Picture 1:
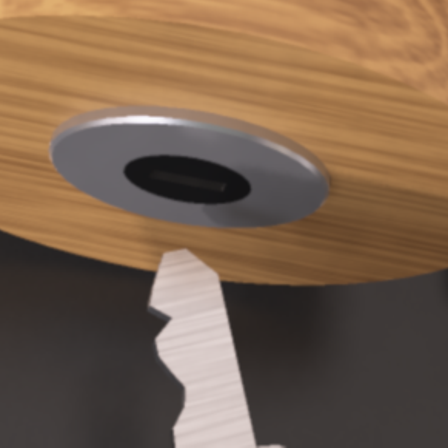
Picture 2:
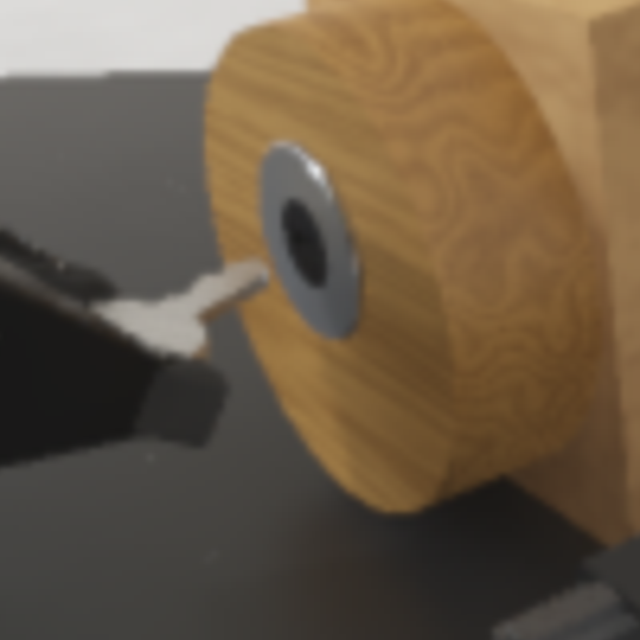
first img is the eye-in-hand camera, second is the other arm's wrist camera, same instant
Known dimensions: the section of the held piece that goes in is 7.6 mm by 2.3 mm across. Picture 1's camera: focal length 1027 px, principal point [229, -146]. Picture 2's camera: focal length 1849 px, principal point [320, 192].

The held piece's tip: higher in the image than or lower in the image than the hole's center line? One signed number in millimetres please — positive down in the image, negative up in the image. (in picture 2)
1.3
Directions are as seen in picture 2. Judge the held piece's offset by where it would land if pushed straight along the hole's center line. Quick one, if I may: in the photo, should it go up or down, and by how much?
Up, 1.3 mm
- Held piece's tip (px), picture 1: [173, 254]
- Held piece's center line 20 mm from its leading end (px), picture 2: [161, 324]
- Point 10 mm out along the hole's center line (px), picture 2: [242, 264]
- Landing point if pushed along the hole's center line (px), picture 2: [305, 252]
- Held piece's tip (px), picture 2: [261, 267]
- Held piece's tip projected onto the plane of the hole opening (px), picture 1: [184, 184]
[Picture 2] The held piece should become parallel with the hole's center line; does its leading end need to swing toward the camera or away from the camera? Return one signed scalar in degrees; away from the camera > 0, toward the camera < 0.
-20
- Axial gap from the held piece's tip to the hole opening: 7.2 mm
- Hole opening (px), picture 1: [187, 180]
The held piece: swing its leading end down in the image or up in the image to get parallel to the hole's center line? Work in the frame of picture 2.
Down
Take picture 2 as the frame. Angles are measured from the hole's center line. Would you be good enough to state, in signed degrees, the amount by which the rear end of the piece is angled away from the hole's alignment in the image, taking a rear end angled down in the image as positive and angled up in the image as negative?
+8°
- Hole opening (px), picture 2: [304, 243]
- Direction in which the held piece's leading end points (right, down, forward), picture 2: [0.64, -0.35, 0.68]
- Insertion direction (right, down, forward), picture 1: [0.13, -0.79, 0.60]
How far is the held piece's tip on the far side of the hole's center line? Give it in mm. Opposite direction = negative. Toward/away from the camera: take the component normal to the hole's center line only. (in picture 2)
0.7
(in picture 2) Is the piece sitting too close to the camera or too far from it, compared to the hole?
Too far
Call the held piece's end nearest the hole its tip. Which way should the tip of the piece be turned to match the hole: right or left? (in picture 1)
Right
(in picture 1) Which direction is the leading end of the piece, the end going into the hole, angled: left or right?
left
